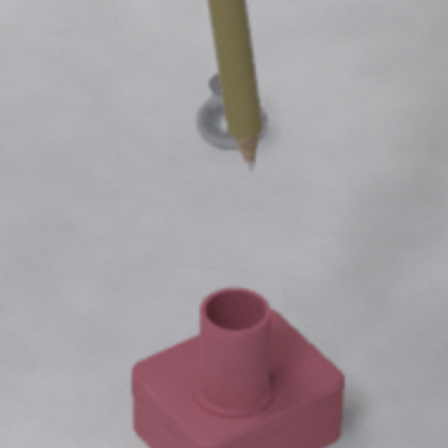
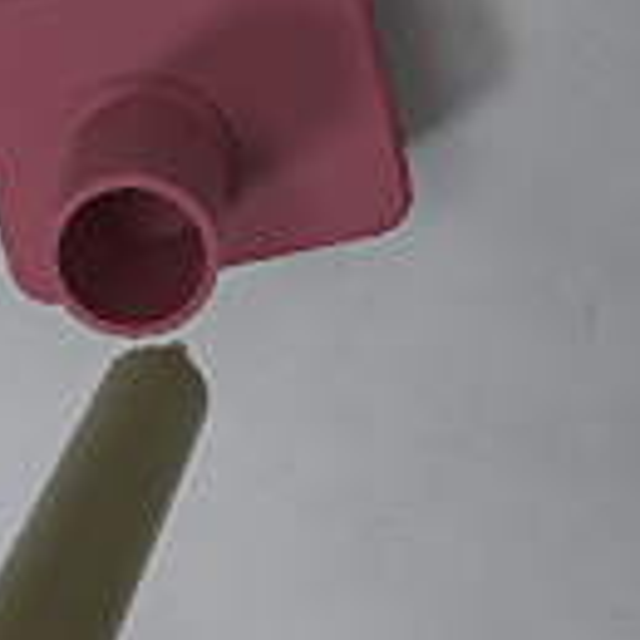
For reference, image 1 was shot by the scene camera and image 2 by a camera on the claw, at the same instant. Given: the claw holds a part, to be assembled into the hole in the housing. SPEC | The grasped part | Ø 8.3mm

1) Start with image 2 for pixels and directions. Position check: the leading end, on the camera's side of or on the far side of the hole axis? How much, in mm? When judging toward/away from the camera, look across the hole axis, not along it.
7 mm to the camera's side

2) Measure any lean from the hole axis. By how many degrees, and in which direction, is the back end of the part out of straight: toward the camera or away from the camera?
3°, toward the camera

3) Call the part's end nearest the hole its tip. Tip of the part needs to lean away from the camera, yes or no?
No

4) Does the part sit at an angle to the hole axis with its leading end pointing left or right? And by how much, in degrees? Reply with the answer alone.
7 degrees right

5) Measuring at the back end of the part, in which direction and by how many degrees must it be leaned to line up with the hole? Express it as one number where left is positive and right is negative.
-7°
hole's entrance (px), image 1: (235, 310)
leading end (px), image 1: (251, 170)
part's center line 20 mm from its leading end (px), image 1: (240, 98)
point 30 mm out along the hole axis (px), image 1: (237, 211)
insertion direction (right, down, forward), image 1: [-0.04, 0.71, 0.71]
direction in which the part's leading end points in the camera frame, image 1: [0.10, 0.72, 0.69]
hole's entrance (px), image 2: (131, 257)
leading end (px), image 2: (179, 344)
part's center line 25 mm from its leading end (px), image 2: (124, 462)
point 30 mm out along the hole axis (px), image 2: (111, 389)
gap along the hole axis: 35 mm
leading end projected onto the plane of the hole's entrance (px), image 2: (193, 194)
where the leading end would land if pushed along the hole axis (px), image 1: (248, 288)
